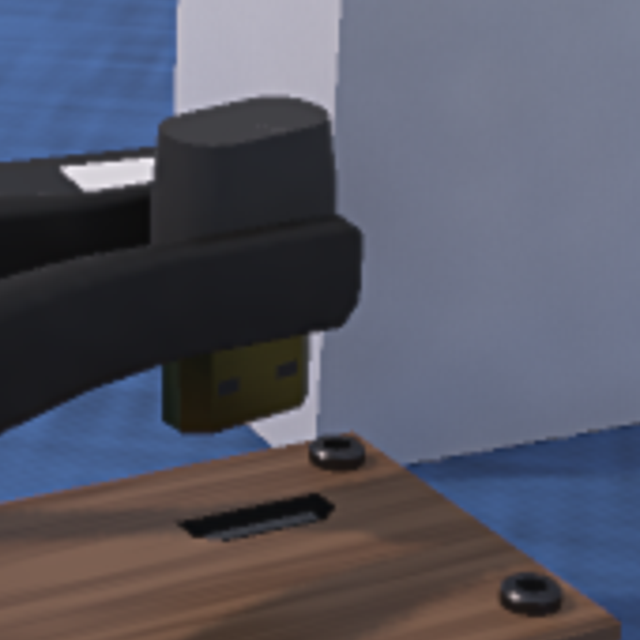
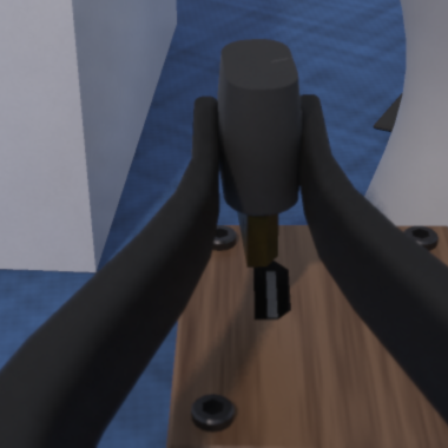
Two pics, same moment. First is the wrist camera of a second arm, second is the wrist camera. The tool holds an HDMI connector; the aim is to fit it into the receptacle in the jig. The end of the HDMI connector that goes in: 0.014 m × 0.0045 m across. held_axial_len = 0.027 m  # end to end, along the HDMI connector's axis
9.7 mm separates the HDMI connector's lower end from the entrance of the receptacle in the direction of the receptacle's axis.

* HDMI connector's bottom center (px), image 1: (242, 413)
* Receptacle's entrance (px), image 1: (262, 518)
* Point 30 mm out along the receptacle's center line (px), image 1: (277, 200)
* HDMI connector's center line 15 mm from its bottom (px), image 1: (243, 255)
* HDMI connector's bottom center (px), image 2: (257, 238)
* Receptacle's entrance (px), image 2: (271, 289)
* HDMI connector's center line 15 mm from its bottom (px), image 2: (258, 145)
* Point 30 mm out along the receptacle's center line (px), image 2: (273, 103)
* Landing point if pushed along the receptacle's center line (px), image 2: (257, 294)
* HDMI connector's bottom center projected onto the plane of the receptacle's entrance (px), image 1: (238, 512)
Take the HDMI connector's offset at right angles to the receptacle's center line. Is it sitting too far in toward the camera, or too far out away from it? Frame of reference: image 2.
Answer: Too far in toward the camera
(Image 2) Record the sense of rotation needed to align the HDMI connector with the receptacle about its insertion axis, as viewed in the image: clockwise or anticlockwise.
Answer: clockwise
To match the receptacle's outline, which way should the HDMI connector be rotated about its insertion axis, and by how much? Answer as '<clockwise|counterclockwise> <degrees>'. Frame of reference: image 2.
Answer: clockwise 6
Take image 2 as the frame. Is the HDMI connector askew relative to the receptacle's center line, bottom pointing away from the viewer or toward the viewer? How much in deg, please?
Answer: 2° away
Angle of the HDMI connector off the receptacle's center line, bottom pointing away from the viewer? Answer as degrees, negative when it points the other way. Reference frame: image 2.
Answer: +2
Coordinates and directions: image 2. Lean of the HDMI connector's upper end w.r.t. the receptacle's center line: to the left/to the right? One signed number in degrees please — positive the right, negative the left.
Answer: 0
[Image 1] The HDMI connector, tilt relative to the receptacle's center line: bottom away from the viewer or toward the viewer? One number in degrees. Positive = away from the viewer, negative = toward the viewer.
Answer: +1
